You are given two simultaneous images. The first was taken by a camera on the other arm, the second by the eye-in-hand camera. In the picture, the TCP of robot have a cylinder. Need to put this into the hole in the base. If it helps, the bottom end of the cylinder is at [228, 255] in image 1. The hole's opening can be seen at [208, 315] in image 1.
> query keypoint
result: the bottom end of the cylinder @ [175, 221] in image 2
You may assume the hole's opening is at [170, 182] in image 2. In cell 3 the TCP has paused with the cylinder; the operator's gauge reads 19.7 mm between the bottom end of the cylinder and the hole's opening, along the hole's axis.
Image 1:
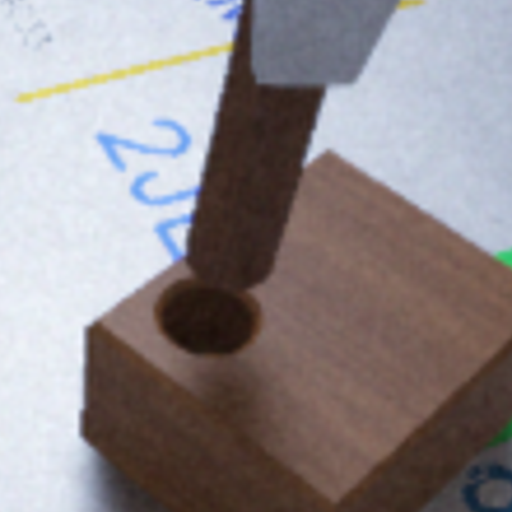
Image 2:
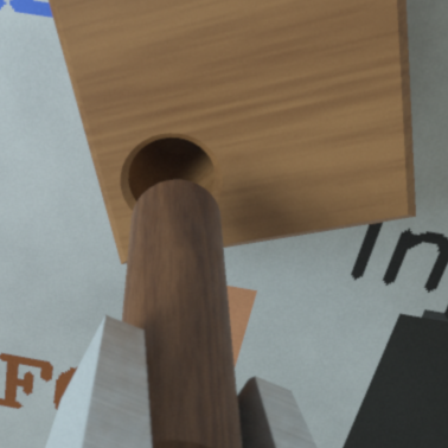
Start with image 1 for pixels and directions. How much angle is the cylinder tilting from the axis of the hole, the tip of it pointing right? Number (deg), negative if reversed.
-5
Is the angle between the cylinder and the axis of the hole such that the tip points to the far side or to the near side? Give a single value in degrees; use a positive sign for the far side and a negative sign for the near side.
1
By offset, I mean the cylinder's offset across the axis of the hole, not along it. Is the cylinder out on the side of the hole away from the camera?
No
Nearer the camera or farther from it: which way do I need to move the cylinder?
Farther from it.
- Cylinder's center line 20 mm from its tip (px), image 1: [248, 184]
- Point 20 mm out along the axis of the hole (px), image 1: [217, 247]
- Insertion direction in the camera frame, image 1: [-0.02, 0.72, 0.69]
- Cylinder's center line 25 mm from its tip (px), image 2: [175, 281]
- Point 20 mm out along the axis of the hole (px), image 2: [162, 225]
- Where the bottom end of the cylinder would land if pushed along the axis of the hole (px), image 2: [182, 179]
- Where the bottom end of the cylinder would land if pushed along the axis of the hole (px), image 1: [219, 321]
